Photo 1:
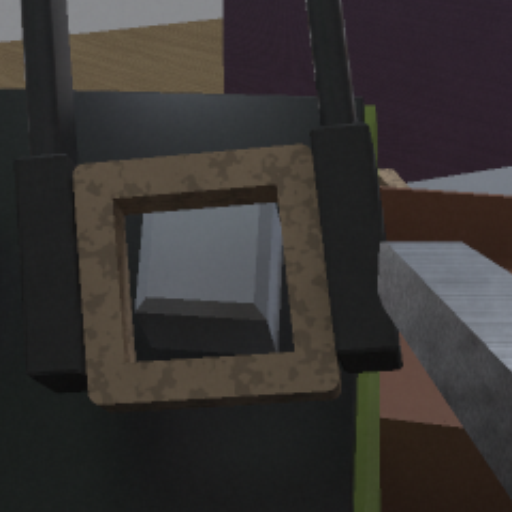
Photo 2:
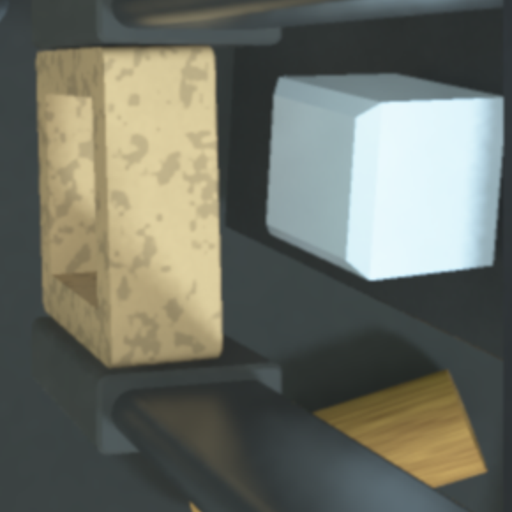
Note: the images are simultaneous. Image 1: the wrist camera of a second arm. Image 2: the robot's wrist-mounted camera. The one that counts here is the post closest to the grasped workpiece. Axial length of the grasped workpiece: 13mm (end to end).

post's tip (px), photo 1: (203, 249)
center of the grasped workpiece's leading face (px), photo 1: (209, 287)
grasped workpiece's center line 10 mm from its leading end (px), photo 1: (203, 276)
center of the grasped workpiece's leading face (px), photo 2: (169, 187)
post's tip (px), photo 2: (308, 174)
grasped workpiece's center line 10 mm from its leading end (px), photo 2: (92, 192)
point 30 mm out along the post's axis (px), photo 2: (85, 189)
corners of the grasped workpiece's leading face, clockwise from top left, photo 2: (126, 49), (215, 44), (223, 360), (133, 301)
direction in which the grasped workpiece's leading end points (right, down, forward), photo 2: [0.96, -0.03, 0.27]
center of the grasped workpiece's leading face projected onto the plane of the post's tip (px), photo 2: (259, 181)
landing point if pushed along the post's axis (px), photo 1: (219, 315)
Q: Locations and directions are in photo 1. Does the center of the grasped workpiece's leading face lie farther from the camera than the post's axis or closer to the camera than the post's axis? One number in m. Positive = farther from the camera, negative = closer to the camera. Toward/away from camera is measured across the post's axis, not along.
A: -0.0112
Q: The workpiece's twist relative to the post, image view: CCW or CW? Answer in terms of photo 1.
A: CCW
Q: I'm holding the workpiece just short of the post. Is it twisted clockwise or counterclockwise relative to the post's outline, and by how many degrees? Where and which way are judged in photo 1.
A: Counterclockwise, 8 degrees.
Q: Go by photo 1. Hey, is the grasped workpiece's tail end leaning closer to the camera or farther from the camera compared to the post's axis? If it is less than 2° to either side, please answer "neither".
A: closer
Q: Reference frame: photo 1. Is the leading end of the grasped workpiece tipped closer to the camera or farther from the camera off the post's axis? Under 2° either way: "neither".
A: farther
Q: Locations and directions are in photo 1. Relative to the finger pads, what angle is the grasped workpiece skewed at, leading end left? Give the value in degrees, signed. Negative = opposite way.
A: +2
